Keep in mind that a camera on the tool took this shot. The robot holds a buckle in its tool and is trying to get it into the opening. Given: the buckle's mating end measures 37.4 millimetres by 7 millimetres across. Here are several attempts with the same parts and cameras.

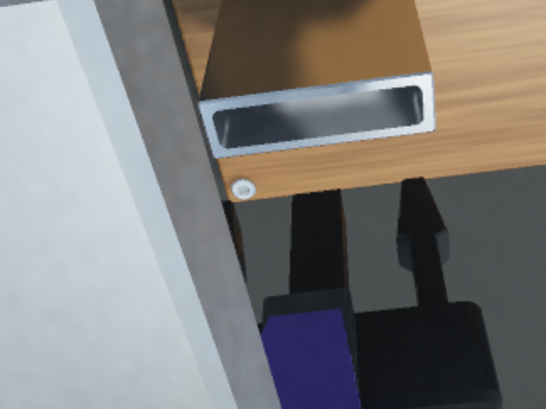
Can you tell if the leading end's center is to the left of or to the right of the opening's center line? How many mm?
0.0 mm
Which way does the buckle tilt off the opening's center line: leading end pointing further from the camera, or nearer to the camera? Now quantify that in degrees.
0 degrees
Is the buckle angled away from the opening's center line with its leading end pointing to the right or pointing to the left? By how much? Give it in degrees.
0 degrees
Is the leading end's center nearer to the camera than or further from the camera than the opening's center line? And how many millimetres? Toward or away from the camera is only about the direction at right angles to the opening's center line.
0.0 mm
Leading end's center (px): (319, 207)
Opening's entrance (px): (318, 117)

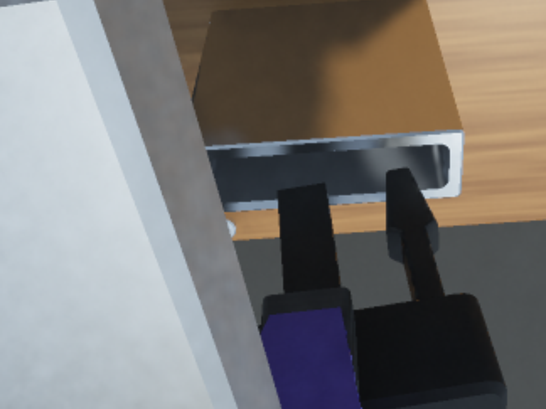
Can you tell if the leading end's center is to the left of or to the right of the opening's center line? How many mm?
Left, 3.0 mm
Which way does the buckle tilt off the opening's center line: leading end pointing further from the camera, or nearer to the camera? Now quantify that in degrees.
Nearer, 2 degrees
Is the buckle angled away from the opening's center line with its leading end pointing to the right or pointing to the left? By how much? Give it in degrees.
Left, 4 degrees
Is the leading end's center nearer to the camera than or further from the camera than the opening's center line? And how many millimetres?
Further, 4.2 mm
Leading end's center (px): (304, 202)
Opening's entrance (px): (324, 174)

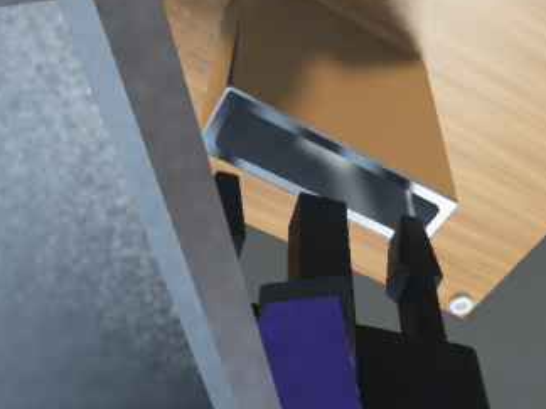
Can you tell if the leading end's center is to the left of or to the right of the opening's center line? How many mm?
Left, 2.5 mm
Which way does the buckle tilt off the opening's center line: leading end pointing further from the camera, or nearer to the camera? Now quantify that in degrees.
Further, 1 degree
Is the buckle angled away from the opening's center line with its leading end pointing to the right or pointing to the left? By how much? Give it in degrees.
Left, 1 degree
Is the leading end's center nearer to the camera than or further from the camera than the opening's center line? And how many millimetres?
Further, 2.8 mm
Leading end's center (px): (316, 212)
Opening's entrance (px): (331, 177)
